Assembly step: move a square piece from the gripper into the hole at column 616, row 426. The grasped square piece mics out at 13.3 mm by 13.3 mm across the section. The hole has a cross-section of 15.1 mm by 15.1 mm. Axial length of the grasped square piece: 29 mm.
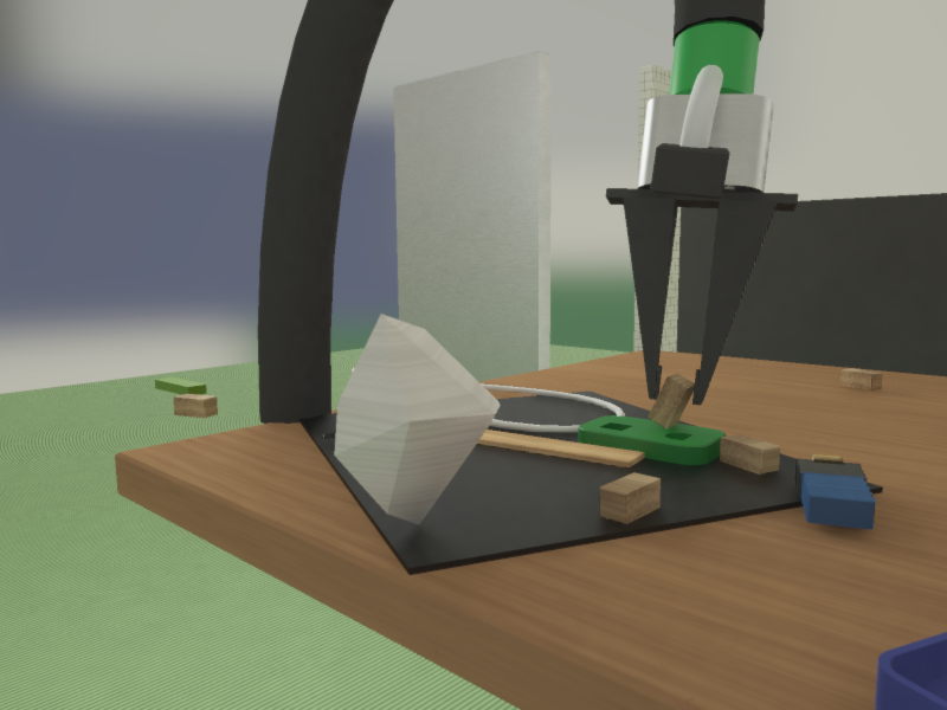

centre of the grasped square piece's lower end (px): [661, 421]
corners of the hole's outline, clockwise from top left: [598, 427], [610, 422], [633, 425], [621, 430]
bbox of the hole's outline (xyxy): [598, 422, 633, 430]
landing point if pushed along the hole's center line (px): [661, 426]
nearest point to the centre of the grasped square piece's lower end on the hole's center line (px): [616, 422]

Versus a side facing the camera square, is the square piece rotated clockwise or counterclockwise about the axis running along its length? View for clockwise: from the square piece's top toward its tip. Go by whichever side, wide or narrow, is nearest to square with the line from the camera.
clockwise

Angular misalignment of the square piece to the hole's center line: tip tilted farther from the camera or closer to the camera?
farther

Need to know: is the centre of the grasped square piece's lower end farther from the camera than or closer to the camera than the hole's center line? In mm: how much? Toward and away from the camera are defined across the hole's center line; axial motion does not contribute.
Hard to tell from this view: probably between 4.0 mm closer and 9.0 mm farther. I'd look again from closer, or from another side.

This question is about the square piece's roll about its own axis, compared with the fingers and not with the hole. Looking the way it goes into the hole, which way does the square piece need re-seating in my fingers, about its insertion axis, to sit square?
Counterclockwise

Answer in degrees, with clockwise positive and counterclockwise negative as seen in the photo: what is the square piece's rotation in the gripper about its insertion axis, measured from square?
+21°

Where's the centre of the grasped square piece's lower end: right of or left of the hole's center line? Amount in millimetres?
right, 26.4 mm

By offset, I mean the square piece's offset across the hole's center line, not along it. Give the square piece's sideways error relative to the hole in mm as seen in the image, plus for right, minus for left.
+26.4 mm

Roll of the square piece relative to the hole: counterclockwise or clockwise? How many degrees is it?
clockwise, 1 degree

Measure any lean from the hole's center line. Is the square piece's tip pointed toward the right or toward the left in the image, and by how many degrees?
Toward the left, 22°

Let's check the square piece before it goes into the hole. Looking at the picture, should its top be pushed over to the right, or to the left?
Left
